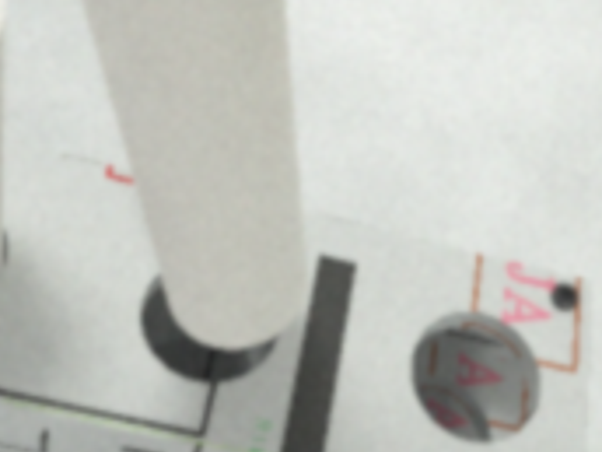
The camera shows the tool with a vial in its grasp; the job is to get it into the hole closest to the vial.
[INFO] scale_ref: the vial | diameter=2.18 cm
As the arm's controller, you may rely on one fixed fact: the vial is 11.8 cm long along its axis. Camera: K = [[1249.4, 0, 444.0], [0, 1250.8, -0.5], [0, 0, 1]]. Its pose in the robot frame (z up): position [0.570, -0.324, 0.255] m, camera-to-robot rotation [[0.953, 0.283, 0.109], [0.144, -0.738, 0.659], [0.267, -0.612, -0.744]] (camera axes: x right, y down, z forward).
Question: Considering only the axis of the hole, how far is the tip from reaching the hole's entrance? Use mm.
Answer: 14 mm
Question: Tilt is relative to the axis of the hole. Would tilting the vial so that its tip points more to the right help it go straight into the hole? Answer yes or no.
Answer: no
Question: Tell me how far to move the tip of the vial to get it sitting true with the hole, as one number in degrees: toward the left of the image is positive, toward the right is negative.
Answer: 12°
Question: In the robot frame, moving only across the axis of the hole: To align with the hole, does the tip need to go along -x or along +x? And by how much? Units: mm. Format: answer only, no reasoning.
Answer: 3 mm -x
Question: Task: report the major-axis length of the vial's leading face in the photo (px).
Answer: 128
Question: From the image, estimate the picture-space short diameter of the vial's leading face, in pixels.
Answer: 114
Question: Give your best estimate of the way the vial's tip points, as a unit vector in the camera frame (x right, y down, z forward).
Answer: [-0.05, 0.62, 0.79]
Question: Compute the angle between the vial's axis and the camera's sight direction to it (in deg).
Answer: 26
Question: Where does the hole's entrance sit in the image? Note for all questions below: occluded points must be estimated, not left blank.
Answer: (211, 315)
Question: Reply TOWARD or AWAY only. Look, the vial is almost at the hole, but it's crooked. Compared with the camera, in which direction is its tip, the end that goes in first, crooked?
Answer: AWAY
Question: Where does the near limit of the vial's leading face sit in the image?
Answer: (221, 342)
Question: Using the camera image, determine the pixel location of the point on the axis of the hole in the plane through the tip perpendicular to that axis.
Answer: (223, 277)
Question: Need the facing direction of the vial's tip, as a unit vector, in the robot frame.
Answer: [0.21, 0.06, -0.98]
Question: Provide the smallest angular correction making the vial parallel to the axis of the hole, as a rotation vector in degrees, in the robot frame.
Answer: [-3, 12, 0]
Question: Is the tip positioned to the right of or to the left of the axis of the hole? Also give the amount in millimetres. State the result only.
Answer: 3 mm right
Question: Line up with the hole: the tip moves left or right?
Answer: Left
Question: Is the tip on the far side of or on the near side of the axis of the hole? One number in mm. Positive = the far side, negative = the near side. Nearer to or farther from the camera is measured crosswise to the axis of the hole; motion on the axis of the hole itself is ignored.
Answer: 0
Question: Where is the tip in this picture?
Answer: (238, 284)
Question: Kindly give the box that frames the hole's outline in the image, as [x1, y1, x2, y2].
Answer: [140, 251, 281, 383]
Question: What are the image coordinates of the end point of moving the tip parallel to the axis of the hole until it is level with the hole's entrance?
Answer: (226, 321)
